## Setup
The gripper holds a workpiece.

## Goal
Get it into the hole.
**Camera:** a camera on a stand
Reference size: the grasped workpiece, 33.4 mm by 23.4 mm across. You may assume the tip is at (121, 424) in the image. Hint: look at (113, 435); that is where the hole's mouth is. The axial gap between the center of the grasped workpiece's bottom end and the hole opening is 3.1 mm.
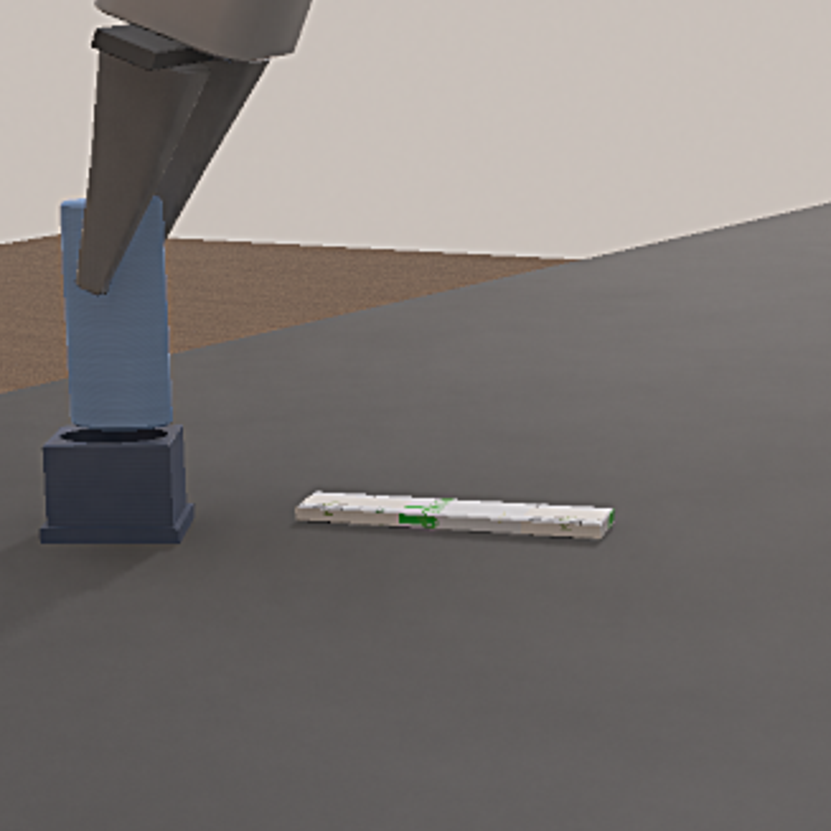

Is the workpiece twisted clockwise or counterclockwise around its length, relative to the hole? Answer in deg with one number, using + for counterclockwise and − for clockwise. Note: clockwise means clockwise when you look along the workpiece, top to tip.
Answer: -14.1

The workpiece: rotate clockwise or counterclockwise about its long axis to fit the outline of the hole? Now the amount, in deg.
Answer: 14.1 degrees counterclockwise

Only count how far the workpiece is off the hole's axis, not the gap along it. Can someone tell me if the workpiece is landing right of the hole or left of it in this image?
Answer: It's landing right of it.

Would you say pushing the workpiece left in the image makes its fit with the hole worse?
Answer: No

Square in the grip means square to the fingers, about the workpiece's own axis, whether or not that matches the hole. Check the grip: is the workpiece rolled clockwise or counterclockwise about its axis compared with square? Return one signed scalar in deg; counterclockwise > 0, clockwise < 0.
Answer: 0.0

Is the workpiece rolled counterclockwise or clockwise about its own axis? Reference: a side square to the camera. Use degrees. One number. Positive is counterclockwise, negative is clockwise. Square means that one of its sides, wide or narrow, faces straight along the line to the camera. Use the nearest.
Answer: -24.1

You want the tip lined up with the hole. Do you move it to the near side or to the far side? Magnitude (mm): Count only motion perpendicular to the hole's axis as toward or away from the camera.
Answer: Can't tell exactly from this view: probably between 14 mm to the near side and 2 mm to the far side. A closer look or another angle would help.

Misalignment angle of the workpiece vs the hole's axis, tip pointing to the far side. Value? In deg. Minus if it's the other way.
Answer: -1.6
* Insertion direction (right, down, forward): [0.06, 0.99, 0.13]
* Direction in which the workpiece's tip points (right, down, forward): [0.06, 0.99, 0.11]
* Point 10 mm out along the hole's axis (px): (111, 403)
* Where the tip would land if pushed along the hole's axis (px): (122, 434)
